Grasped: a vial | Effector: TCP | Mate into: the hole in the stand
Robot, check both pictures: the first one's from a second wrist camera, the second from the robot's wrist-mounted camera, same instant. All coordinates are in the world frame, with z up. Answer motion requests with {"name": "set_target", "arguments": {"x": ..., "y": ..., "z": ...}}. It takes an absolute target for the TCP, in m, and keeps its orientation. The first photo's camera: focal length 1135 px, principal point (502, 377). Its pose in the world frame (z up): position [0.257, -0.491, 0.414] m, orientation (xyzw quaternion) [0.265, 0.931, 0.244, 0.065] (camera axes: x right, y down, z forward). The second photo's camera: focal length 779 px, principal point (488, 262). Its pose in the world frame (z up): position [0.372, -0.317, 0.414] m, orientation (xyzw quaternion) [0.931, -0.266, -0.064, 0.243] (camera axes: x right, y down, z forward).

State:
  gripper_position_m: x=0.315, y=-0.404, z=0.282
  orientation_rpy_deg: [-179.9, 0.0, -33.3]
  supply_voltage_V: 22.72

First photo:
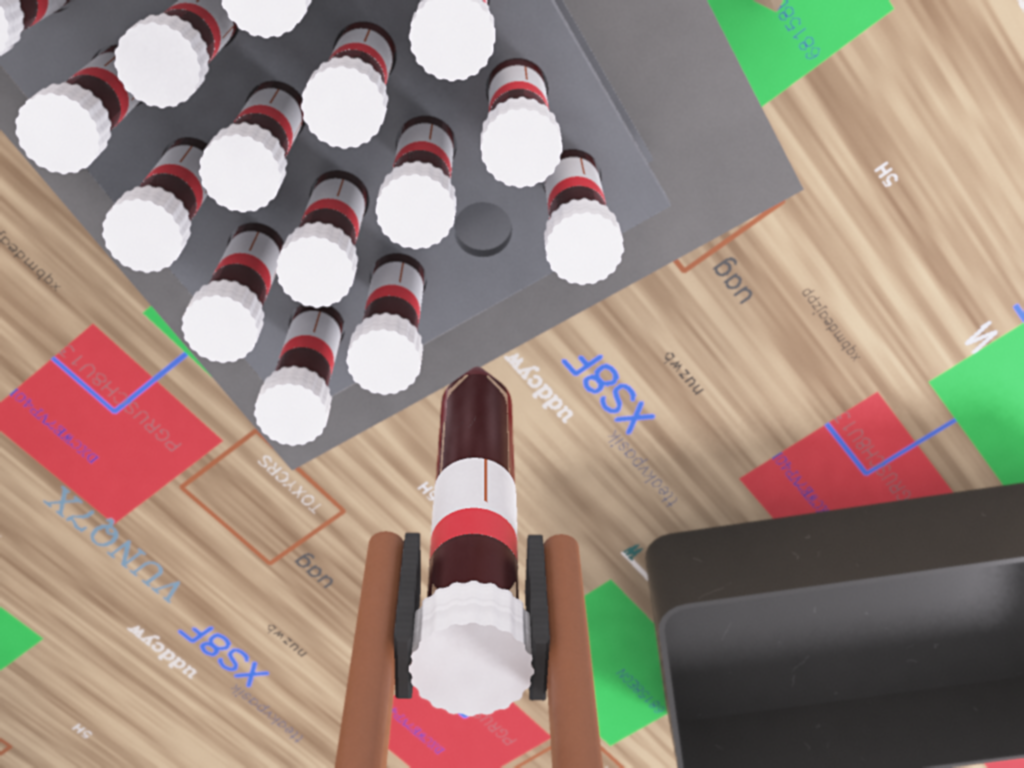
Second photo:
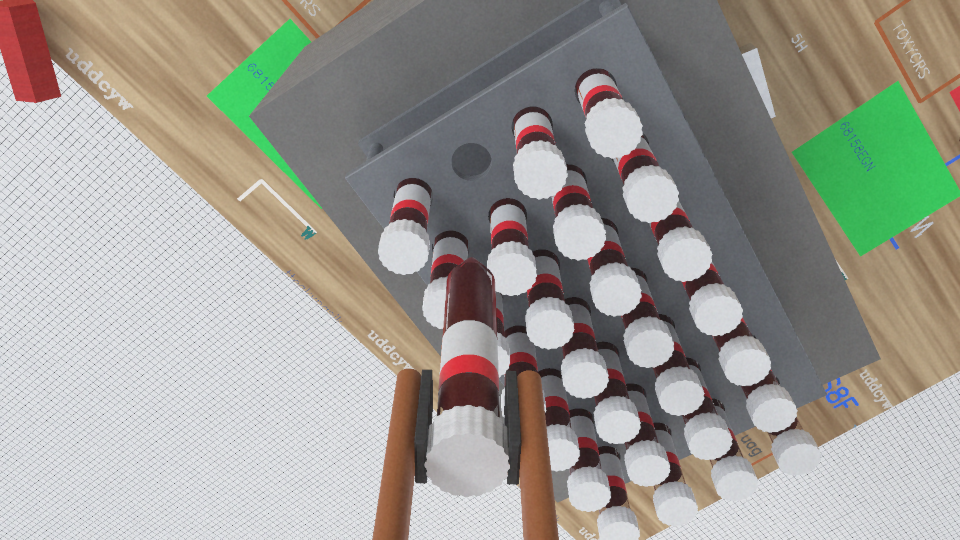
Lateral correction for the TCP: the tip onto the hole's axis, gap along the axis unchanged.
{"name": "set_target", "arguments": {"x": 0.315, "y": -0.403, "z": 0.282}}

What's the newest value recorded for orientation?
[-179.9, 0.0, -33.3]
